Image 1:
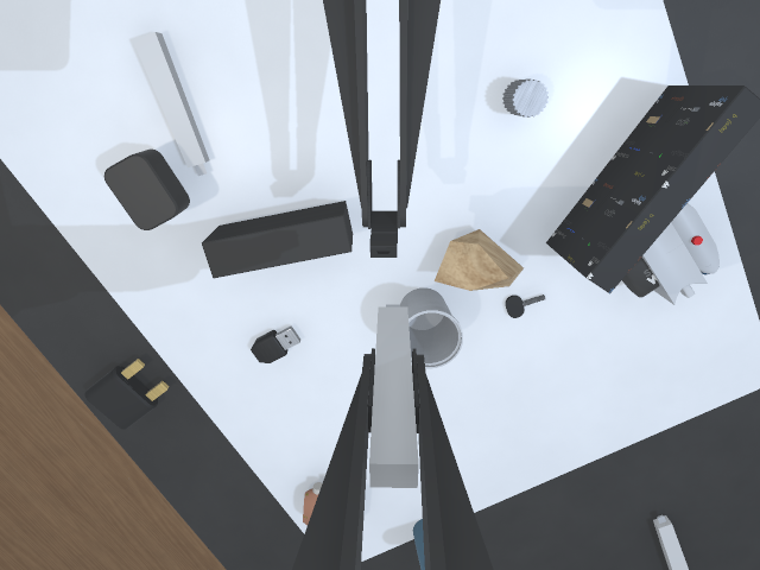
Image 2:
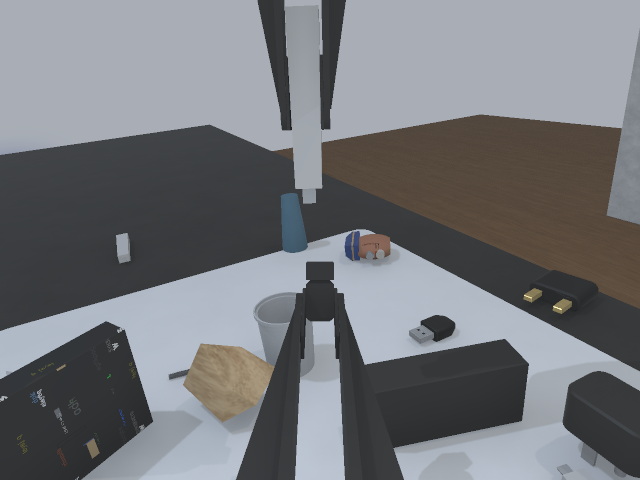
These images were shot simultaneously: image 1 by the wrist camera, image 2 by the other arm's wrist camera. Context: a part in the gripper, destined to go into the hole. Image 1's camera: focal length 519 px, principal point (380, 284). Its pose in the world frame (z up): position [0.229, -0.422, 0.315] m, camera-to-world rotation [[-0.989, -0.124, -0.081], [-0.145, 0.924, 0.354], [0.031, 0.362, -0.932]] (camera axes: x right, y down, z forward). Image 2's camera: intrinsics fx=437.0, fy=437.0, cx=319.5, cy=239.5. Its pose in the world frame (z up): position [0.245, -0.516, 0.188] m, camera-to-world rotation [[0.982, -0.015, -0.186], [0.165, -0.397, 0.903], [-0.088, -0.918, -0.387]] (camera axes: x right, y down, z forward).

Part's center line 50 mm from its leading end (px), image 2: (305, 79)
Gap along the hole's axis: 25.1 mm

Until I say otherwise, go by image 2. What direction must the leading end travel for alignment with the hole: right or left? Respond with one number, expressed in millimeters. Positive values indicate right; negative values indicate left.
4.3

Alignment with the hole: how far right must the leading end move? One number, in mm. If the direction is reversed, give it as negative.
4.3
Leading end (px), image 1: (392, 306)
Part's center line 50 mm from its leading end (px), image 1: (393, 402)

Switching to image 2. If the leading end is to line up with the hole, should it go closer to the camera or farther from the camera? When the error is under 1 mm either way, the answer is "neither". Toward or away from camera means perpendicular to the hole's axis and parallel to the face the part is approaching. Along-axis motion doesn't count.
Closer

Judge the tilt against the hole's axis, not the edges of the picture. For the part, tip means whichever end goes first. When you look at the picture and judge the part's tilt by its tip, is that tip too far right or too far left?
The tip is too far right.

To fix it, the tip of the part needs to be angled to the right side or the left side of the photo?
It needs to be angled to the left side.
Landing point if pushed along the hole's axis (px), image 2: (309, 262)

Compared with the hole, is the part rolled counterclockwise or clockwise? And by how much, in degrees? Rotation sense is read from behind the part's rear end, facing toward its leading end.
Unclear from this view: probably between 9° clockwise and 21° counterclockwise. A closer look or another angle would help.
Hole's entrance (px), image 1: (383, 252)

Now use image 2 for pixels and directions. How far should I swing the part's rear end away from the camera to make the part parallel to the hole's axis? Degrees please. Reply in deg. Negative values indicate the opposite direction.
15

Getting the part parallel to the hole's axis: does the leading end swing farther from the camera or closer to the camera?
Closer
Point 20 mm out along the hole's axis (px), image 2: (320, 213)
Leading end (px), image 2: (309, 203)
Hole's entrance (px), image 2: (320, 261)
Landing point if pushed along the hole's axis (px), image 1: (394, 259)
